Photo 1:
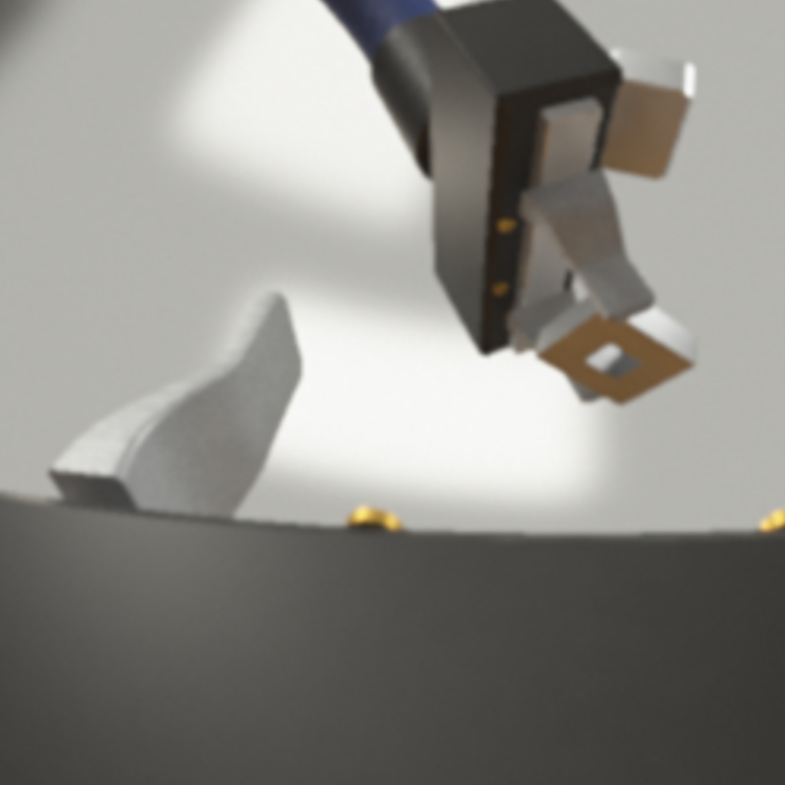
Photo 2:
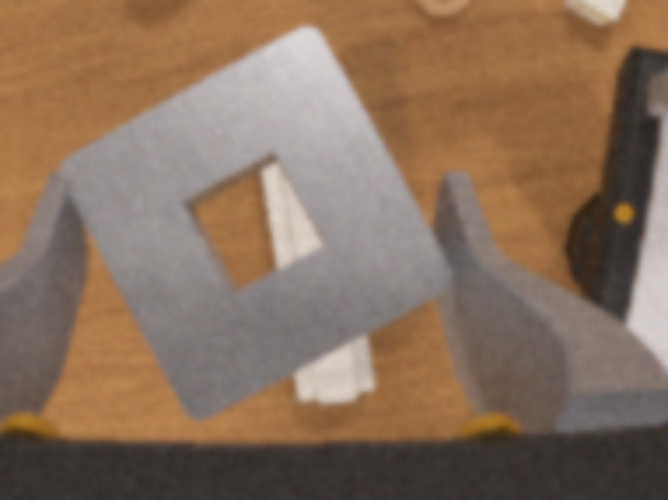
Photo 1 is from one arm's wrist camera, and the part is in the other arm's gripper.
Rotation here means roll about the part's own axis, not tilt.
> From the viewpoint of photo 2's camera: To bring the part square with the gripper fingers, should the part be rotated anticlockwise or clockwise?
clockwise

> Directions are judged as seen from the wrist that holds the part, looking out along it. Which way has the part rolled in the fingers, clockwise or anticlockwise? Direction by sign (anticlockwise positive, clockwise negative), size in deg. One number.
28.4

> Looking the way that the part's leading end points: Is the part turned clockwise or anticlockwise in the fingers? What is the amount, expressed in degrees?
anticlockwise, 28.4°
